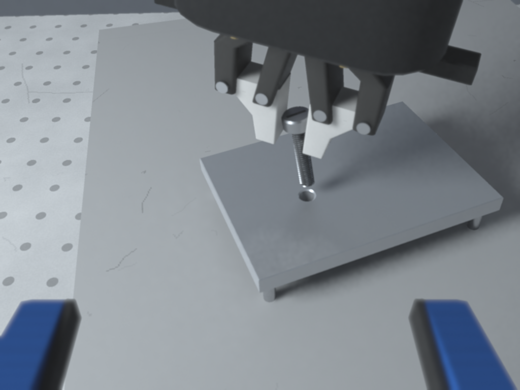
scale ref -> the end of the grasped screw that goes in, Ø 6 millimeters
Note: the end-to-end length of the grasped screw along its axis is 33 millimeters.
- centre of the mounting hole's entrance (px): (307,195)
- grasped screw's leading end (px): (307,182)
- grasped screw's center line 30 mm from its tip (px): (297,120)
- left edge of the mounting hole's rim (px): (299,195)
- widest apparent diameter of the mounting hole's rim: 16 px
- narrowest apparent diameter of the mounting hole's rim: 11 px
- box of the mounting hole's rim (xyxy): [299, 189, 314, 200]
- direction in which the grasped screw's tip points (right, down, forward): [0.18, 0.74, 0.64]
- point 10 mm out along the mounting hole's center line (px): (307,177)
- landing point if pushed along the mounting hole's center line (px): (307,194)
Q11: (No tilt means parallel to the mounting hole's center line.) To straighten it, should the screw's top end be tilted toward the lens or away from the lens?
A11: Toward the lens, 3 degrees.
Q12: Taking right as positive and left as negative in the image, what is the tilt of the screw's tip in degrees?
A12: 7°
